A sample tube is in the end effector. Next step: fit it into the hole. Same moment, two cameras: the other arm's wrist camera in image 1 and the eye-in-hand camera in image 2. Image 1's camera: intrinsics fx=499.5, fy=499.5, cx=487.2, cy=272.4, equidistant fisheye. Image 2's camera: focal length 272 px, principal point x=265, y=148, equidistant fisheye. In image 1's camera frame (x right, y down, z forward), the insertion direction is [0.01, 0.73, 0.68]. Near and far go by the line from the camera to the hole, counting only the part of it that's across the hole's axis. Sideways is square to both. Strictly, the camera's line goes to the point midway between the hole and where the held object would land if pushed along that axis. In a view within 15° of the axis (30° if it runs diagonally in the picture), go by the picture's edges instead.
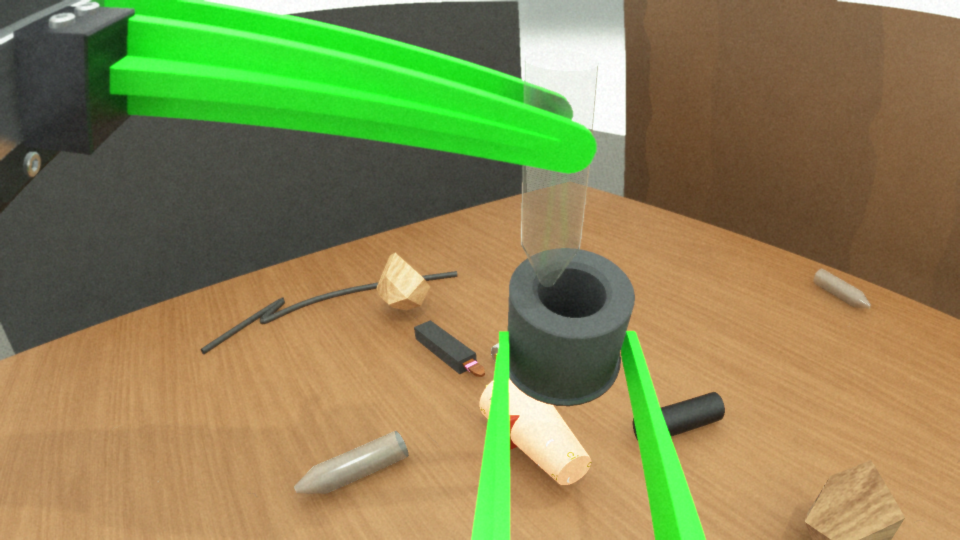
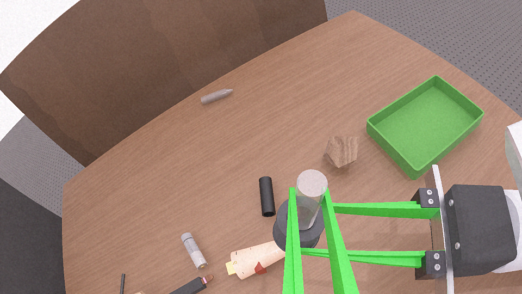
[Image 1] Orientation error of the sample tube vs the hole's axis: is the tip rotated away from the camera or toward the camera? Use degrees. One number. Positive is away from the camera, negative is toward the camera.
-2.0
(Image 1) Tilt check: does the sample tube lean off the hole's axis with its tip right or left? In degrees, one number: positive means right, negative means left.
1.1
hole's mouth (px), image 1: x=572, y=288
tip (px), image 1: x=547, y=282
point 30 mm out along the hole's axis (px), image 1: x=586, y=194
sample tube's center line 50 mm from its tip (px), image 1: x=559, y=100
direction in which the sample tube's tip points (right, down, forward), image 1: [0.02, 0.76, 0.65]
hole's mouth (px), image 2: x=301, y=217
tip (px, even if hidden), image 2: x=300, y=226
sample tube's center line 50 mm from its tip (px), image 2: x=310, y=191
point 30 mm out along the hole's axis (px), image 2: x=308, y=198
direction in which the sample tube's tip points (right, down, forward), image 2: [0.02, 0.59, 0.80]
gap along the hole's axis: 1.8 mm
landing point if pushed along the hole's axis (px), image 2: x=300, y=227
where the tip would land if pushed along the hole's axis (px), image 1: x=546, y=287
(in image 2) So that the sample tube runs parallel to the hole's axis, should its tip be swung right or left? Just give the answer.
left
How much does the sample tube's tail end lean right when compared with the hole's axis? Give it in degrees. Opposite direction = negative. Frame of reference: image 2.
-1.9
